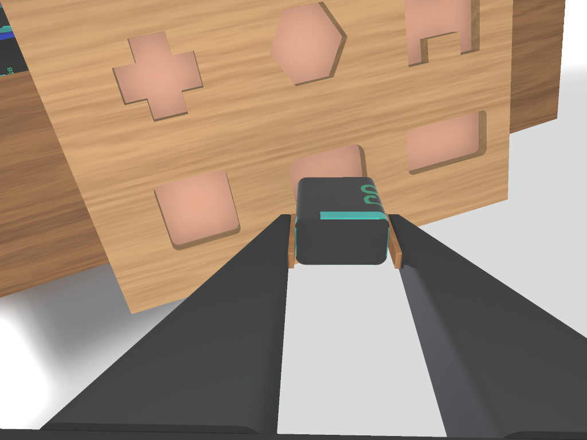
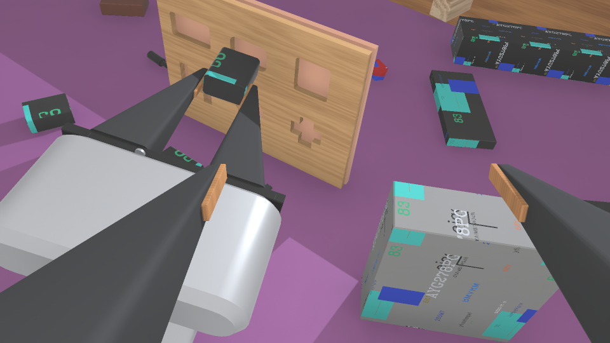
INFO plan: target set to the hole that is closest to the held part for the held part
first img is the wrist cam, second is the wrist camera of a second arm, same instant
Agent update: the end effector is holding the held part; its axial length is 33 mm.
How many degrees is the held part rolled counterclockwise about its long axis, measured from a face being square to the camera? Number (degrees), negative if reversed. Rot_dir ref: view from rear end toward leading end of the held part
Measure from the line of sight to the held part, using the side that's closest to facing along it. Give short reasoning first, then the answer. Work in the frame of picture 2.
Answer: Across its leading end, its midline runs from [220, 55] to [258, 68]
Square to the camera, that would run from [222, 51] to [257, 72]
So it's rolled about 16° counterclockwise
Final answer: +16
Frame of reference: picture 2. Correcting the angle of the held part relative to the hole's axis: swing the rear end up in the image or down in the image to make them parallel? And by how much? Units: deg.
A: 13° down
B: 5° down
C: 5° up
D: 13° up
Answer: D
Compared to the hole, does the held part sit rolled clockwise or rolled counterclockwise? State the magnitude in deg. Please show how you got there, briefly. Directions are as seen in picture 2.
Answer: Across its leading end, its midline runs from [220, 55] to [258, 68]
Matched to the hole, that would run from [220, 58] to [259, 65]
So it's rolled about 9° clockwise
Final answer: clockwise, 9°
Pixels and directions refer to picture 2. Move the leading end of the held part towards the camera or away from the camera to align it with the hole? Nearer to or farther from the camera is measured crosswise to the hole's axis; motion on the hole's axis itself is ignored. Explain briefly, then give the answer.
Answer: Picture 2: leading end at [239, 61], hole at [248, 54]
Picture 1: leading end at [335, 197], hole at [329, 175]
Let g be the gap along the axis, d the offset away from picture 2's camera, and s the offset downward in picture 2
s ≈ 0.5 mm
In picture 2 it looks 7.4 mm out along the axis: 0.73 g + 0.69 d = 7.4
In picture 1 it looks 4.7 mm across the axis (down is positive): -0.98 d + 0.18 s = 4.7
Solving: g = 14.6 mm, d = -4.7 mm
Final answer: away
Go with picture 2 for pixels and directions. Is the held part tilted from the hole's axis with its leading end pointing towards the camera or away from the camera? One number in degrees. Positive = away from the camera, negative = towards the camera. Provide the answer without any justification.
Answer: +12
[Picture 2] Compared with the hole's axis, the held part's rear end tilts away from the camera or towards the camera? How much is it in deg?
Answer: towards, 12°
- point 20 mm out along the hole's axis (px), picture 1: [349, 191]
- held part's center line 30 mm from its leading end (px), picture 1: [340, 237]
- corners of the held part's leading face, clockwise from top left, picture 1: [297, 177], [374, 176], [372, 217], [298, 217]
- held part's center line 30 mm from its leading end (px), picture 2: [225, 87]
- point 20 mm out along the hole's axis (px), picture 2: [230, 67]
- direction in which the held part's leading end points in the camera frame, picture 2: [0.21, -0.70, 0.68]
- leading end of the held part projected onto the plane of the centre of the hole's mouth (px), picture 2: [252, 52]
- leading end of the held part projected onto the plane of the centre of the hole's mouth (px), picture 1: [322, 185]
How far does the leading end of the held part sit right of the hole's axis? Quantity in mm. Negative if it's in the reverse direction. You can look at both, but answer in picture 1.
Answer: -2.8
